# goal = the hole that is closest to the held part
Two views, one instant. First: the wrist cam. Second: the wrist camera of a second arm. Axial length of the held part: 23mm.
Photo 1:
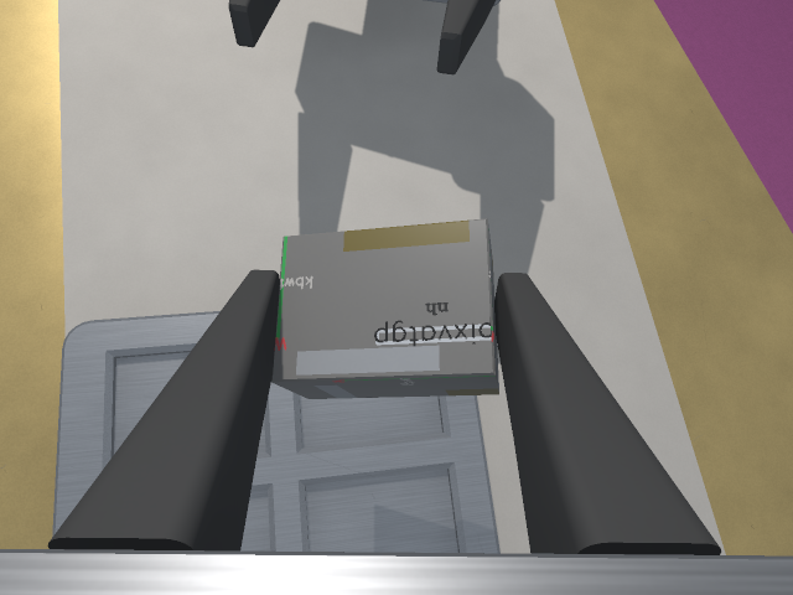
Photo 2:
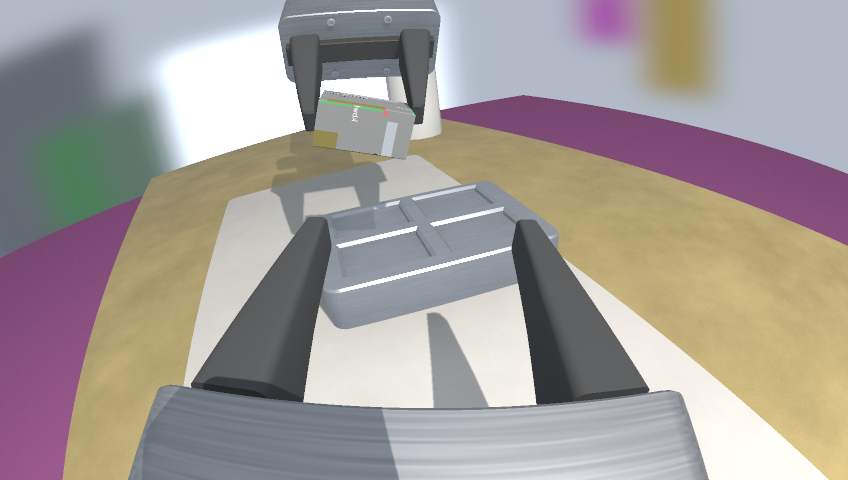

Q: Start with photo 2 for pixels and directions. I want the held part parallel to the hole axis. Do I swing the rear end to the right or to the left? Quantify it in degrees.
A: left, 19°
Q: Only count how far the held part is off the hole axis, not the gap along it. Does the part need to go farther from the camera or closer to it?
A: Farther from the camera, by 4.6 mm.
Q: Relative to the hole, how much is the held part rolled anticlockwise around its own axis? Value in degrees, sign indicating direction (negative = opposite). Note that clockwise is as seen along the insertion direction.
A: -7
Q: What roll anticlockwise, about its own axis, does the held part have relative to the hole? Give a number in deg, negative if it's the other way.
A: -7
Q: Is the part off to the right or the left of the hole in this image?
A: The left
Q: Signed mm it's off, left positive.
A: 2.9 mm
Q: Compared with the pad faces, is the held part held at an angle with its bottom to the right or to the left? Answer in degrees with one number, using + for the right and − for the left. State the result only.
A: -13
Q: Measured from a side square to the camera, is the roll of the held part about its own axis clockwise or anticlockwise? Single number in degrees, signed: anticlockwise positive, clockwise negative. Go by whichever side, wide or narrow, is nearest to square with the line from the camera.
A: +3
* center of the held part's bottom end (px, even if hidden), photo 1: [401, 329]
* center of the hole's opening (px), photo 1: [369, 386]
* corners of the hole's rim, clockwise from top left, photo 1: [295, 340], [431, 329], [445, 432], [302, 447]
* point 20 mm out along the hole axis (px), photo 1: [374, 377]
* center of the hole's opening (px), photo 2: [383, 249]
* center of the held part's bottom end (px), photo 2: [359, 144]
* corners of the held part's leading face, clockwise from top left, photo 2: [318, 130], [398, 142], [405, 159], [312, 146]
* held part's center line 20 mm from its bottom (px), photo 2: [365, 107]
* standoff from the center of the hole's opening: 66.8 mm
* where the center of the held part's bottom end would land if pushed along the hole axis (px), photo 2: [378, 254]
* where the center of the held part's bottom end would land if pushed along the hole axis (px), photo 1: [377, 373]
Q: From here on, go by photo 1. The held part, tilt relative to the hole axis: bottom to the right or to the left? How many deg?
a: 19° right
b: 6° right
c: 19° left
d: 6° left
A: a
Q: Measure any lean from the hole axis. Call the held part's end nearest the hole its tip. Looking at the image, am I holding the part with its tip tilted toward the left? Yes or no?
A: No
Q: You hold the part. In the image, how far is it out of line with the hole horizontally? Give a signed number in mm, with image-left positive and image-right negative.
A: -2.8 mm
